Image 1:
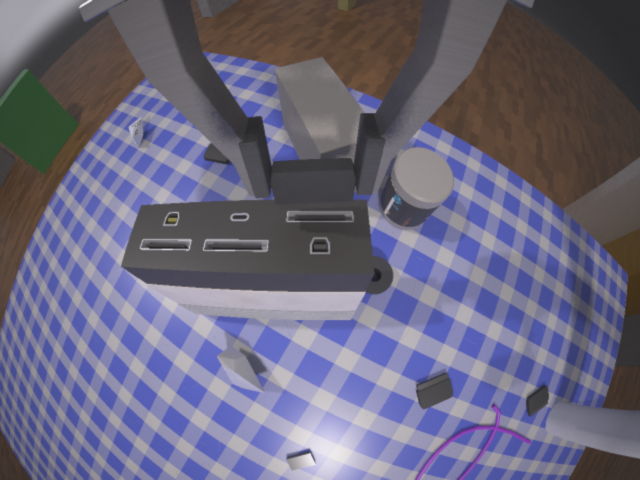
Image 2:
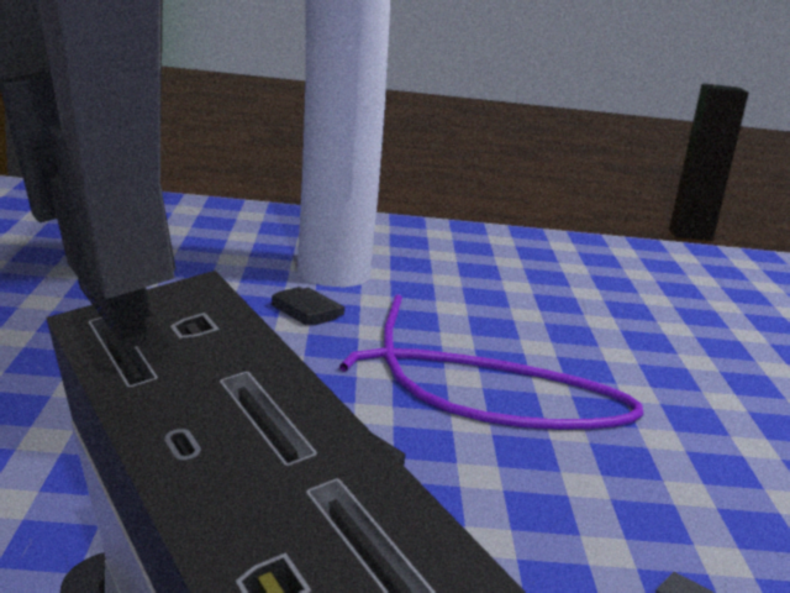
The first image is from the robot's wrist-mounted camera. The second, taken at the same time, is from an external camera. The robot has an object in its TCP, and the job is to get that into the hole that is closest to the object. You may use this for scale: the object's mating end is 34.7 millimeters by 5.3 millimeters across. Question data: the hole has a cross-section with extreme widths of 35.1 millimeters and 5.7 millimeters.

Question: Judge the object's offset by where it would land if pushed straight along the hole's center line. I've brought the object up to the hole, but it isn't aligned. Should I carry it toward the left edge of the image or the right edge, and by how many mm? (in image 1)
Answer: The right edge, 2.9 mm
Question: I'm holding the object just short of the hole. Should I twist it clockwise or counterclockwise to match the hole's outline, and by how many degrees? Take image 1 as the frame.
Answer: Clockwise, 2.1 degrees.
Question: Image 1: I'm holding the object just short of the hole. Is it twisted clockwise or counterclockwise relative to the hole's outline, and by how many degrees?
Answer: Counterclockwise, 2.1 degrees.
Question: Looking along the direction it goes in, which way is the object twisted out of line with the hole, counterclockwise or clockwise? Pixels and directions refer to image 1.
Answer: It's twisted 2.1° counterclockwise out of line.
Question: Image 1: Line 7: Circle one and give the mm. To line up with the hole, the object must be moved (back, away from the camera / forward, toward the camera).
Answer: Forward, toward the camera, 0.7 mm
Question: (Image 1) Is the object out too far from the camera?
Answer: Yes
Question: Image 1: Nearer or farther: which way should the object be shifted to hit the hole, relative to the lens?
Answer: Nearer
